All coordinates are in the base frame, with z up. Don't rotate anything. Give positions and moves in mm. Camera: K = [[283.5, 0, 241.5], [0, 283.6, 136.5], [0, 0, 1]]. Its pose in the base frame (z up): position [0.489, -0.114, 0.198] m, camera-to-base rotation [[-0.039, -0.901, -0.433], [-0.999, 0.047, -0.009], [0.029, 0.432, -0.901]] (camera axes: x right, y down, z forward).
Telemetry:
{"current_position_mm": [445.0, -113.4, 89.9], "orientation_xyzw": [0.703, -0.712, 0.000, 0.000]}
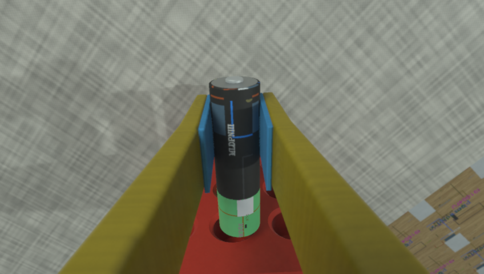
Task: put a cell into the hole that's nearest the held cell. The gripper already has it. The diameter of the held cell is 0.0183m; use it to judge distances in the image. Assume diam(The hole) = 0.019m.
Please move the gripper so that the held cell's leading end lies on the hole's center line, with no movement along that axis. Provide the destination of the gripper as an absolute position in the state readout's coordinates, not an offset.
[445.0, -110.2, 86.1]

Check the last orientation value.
[0.703, -0.712, 0.000, 0.000]
